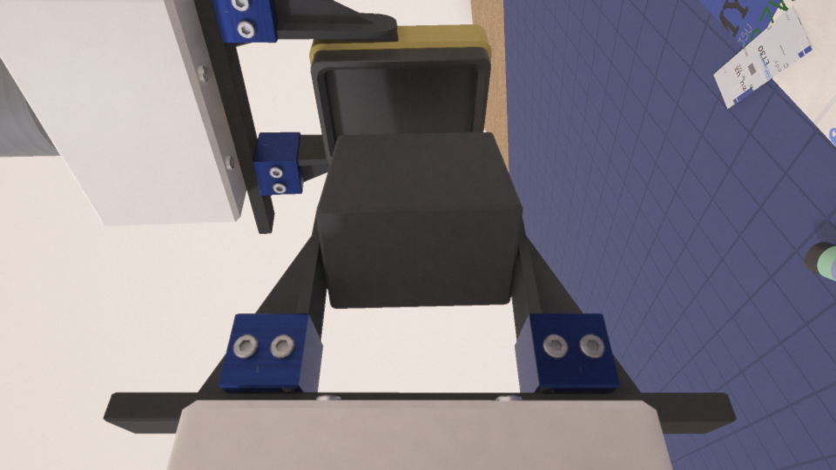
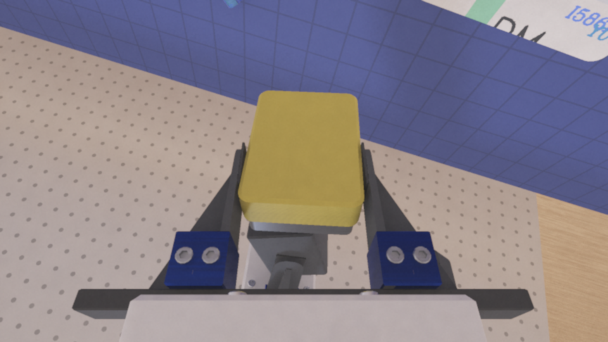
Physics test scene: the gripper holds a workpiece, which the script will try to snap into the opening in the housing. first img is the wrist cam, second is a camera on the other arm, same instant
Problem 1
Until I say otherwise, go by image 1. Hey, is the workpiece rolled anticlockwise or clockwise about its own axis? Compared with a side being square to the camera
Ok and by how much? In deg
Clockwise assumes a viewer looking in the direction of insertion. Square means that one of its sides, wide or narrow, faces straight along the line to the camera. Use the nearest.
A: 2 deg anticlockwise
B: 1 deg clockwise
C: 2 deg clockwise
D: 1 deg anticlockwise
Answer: C
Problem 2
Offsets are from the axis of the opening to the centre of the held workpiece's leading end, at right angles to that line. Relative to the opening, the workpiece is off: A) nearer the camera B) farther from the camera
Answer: B
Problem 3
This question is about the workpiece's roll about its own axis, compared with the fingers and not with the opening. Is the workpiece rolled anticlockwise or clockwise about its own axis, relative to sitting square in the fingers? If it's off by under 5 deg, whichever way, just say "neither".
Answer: neither
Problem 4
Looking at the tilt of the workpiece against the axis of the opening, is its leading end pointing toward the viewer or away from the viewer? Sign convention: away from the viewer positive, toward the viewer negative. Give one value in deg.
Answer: 12
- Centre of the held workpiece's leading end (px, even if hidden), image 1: [416, 178]
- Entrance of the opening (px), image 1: [402, 117]
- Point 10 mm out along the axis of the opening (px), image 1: [402, 133]
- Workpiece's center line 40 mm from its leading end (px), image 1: [419, 250]
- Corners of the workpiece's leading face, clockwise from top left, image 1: [340, 136], [490, 133], [484, 215], [349, 218]
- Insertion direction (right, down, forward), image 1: [-0.03, -0.72, 0.69]
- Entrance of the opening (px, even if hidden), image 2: [304, 175]
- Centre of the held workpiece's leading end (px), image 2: [283, 193]
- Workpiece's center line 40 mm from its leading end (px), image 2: [299, 232]
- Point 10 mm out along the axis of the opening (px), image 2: [304, 188]
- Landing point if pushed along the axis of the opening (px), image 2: [281, 167]
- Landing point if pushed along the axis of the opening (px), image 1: [414, 142]
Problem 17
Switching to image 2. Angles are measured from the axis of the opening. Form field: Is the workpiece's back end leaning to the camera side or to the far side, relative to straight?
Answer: The back end leans 2° to the camera side.
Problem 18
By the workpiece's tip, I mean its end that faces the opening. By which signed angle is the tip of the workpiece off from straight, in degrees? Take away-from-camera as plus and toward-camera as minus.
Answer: +2°
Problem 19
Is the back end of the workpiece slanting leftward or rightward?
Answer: It slants rightward.
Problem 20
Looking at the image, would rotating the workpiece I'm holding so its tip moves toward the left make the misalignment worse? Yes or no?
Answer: Yes
